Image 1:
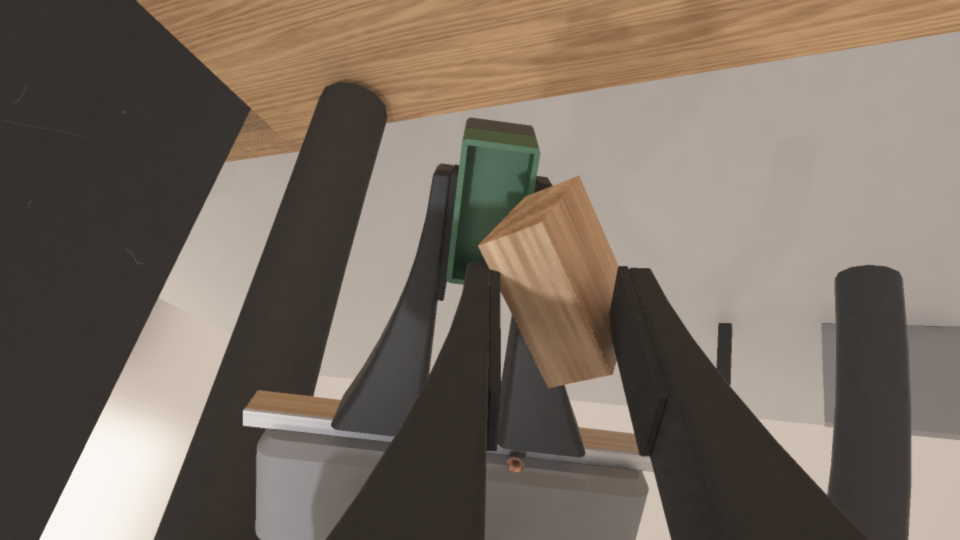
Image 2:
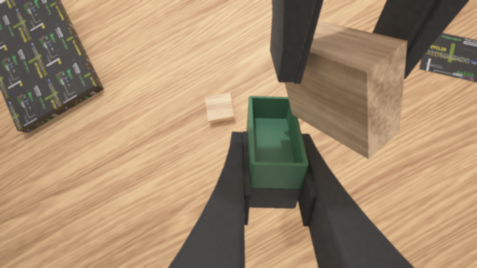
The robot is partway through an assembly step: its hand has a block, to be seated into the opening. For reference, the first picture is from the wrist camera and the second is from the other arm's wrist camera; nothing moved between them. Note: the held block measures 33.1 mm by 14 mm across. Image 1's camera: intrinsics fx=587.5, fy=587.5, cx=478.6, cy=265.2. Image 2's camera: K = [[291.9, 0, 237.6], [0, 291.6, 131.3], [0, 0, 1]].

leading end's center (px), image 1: [579, 249]
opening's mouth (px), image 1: [490, 219]
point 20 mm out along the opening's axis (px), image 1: [490, 254]
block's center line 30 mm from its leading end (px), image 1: [547, 306]
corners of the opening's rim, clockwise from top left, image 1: [467, 145], [534, 153], [511, 285], [451, 278]
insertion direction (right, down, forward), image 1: [0.02, -0.44, 0.90]
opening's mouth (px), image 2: [274, 126]
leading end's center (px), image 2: [340, 122]
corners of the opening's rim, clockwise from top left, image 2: [251, 97], [290, 98], [303, 162], [255, 161]
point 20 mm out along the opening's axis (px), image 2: [282, 78]
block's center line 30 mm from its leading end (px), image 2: [332, 45]
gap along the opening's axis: 4.8 mm
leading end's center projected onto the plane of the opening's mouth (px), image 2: [336, 133]
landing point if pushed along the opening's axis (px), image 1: [577, 241]
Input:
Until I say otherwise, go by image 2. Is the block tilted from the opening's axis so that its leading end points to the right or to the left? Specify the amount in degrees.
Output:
right, 18°
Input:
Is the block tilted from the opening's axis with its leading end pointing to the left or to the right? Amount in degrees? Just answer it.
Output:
right, 18°
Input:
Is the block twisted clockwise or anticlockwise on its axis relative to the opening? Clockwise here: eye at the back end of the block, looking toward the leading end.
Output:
anticlockwise
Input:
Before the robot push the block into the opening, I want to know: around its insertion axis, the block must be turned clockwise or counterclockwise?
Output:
Clockwise
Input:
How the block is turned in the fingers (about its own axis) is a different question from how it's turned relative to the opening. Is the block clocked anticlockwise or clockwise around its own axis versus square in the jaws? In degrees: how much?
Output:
anticlockwise, 29°
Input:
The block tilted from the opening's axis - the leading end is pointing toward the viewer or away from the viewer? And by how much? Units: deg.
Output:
away, 8°
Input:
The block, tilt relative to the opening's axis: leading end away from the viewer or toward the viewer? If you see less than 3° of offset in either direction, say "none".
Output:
away
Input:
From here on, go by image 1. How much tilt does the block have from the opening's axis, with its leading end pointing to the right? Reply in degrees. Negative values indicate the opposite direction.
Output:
19
